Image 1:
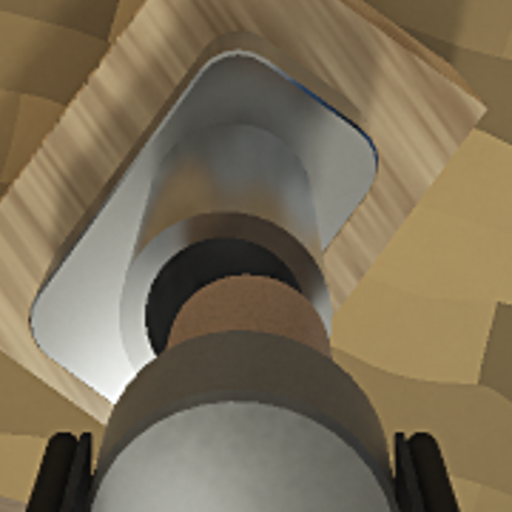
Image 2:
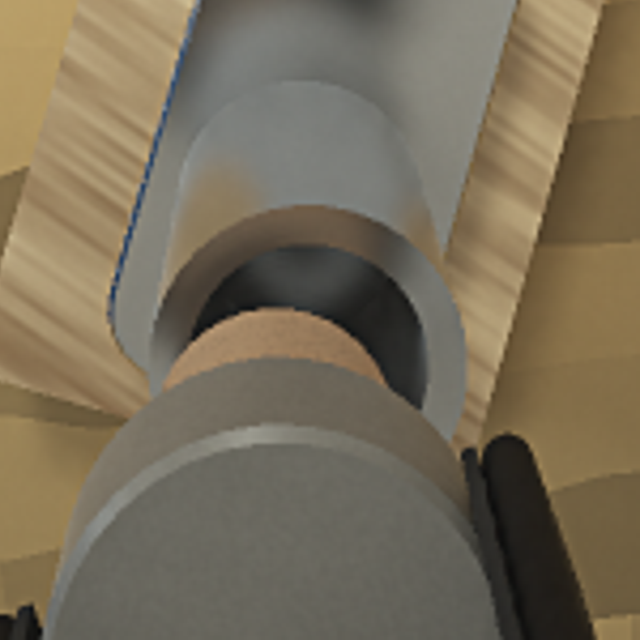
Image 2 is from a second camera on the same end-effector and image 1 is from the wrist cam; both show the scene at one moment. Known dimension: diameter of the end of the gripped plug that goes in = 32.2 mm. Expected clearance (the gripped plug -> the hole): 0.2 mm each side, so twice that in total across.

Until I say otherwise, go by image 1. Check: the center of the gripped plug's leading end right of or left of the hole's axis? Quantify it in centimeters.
0.48 cm right
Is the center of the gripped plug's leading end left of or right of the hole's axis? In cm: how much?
0.48 cm right
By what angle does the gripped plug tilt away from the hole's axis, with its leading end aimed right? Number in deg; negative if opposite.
1.4
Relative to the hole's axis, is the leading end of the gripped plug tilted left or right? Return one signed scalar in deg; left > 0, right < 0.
-1.4
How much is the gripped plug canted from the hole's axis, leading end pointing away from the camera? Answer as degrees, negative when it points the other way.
-2.6
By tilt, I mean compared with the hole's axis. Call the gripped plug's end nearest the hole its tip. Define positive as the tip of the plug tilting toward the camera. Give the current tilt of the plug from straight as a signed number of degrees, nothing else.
2.6
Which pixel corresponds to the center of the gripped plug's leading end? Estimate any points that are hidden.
(249, 353)
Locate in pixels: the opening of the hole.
(225, 317)
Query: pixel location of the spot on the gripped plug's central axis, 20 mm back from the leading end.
(245, 443)
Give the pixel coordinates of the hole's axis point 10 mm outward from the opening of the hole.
(223, 351)
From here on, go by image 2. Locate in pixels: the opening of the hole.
(308, 366)
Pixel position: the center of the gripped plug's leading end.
(274, 435)
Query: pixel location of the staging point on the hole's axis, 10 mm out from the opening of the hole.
(310, 415)
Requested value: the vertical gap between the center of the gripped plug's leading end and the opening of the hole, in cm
1.09
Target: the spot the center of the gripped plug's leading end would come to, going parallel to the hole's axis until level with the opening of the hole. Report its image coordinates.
(274, 380)
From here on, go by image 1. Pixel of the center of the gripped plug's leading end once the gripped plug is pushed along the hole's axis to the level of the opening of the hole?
(249, 316)
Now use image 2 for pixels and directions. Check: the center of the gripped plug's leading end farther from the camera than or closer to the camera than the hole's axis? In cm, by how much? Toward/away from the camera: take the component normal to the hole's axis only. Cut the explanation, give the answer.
0.18 cm farther
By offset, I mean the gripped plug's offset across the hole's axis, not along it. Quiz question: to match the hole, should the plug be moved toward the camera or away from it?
Toward it
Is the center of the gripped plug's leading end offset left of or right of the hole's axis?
Left
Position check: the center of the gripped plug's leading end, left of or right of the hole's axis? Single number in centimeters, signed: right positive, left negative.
-0.45
